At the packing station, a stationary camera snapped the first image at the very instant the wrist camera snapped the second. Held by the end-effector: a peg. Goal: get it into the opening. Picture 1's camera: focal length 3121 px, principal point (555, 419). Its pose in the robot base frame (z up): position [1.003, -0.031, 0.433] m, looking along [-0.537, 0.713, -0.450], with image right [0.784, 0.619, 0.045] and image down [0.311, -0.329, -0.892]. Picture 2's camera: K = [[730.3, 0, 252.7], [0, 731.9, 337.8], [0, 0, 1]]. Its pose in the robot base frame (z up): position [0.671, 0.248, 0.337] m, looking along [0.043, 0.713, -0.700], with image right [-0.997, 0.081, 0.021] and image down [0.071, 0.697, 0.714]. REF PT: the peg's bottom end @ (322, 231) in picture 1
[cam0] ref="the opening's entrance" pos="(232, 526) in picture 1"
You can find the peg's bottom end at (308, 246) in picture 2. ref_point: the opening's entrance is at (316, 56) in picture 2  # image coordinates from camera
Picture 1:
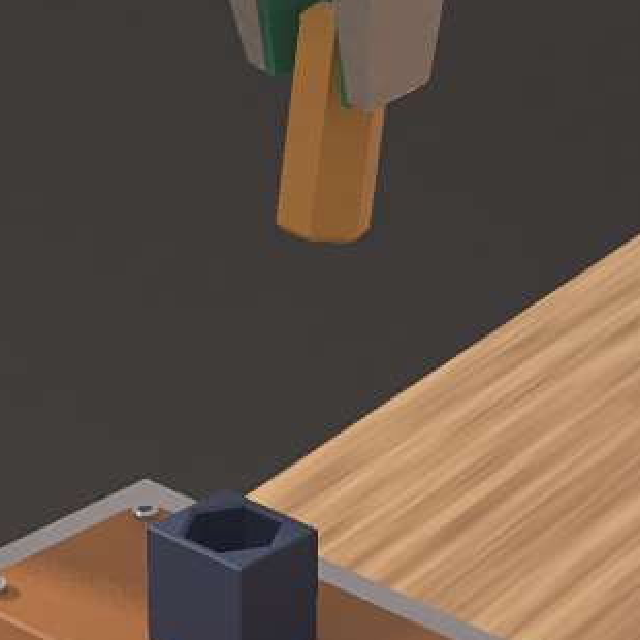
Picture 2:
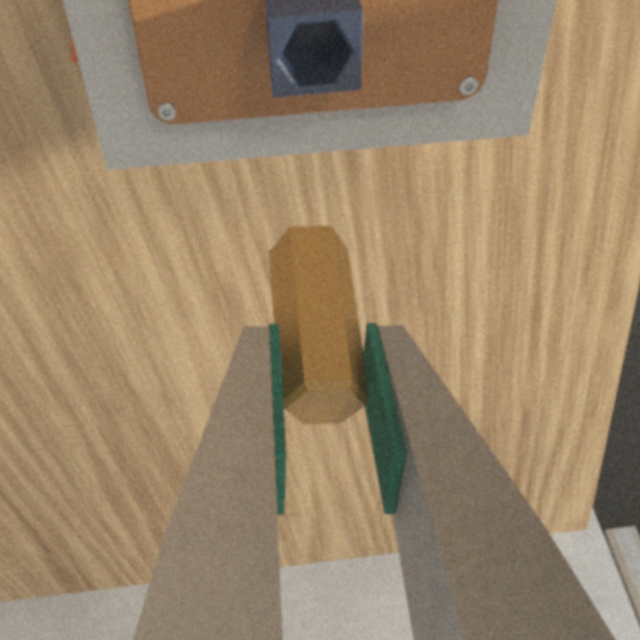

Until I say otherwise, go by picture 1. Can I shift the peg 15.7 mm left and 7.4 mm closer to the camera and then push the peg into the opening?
Not yet. Swing the peg's tail end 6 degrees left and 7 degrees closer to the camera, pivoting on its tip. Roll it 4 degrees counterclockwise, as seen from its tail end. Then make that move, and slide it straight in.
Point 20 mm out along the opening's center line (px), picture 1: (232, 429)
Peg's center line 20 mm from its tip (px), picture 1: (335, 121)
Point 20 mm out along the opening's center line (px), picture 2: (322, 94)
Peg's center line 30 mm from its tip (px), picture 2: (320, 363)
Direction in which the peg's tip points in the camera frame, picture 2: [-0.04, -0.82, 0.57]
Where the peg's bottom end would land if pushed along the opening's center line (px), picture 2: (292, 116)
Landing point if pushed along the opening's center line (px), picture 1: (318, 507)
